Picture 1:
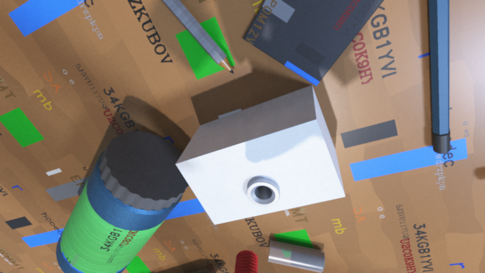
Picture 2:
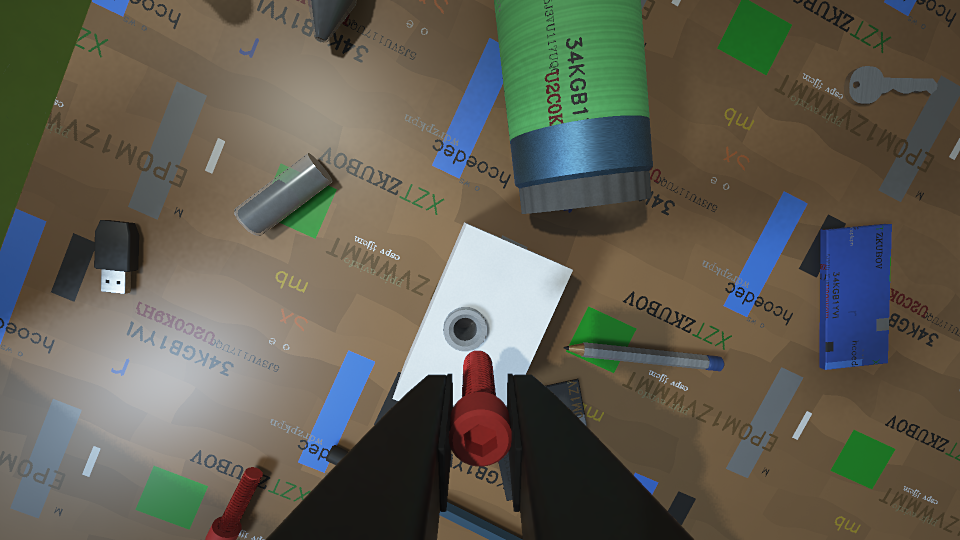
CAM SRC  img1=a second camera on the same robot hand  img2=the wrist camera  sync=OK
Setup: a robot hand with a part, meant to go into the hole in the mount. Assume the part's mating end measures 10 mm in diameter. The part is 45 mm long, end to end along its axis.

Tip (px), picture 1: (247, 257)
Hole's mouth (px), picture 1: (262, 195)
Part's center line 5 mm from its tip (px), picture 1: (246, 267)
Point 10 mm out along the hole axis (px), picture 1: (261, 207)
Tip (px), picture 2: (477, 363)
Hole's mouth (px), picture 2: (465, 330)
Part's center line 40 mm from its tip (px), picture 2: (480, 428)
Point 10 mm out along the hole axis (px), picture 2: (465, 336)
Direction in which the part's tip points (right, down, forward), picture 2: [-0.02, -0.21, 0.98]
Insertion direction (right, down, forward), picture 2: [-0.06, -0.12, 0.99]
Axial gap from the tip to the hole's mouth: 44.2 mm
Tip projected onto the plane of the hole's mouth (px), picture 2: (472, 330)
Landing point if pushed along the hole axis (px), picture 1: (258, 191)

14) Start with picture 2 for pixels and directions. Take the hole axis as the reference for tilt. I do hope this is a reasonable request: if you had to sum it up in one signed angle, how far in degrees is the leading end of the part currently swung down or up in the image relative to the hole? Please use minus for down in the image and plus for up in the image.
+5°

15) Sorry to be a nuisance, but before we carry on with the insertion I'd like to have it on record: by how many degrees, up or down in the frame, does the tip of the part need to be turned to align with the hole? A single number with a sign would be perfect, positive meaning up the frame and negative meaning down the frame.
-5°

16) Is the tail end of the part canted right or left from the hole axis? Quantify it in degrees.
Left, 2 deg

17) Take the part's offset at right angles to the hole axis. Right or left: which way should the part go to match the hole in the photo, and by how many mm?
Left, 3.2 mm

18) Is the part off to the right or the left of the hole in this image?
The right

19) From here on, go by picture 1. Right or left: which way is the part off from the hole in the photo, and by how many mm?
Left, 2.6 mm

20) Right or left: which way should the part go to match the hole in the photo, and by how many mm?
Right, 2.6 mm
